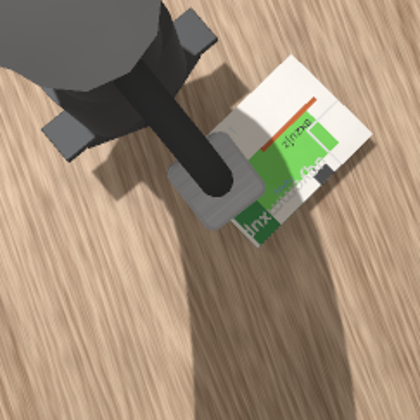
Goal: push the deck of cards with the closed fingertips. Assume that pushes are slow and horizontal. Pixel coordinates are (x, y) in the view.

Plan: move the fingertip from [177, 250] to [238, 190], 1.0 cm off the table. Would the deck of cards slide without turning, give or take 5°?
Yes.
